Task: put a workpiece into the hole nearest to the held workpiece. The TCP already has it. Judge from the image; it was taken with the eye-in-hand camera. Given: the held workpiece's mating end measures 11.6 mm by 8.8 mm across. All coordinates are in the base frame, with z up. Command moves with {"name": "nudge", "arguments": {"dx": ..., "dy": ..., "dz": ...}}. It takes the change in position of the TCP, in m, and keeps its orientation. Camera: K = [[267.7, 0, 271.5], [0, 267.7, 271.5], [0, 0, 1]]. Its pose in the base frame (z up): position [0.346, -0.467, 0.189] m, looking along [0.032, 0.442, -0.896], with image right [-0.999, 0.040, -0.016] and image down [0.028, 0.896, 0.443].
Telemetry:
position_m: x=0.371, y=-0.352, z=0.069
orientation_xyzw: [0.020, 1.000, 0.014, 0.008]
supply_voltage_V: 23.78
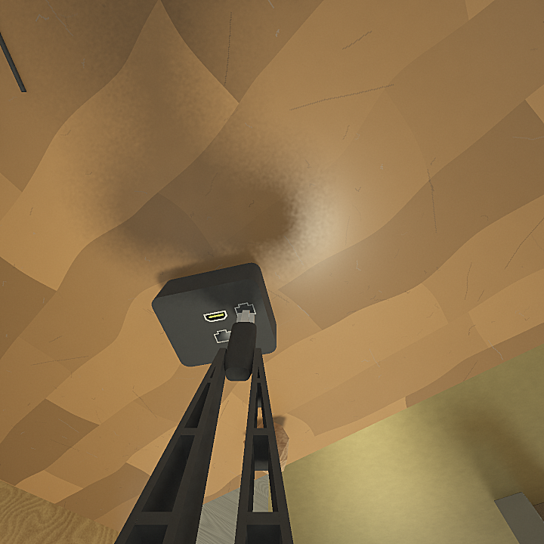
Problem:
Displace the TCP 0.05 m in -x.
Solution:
{"name": "nudge", "arguments": {"dx": -0.050, "dy": 0.000, "dz": 0.000}}
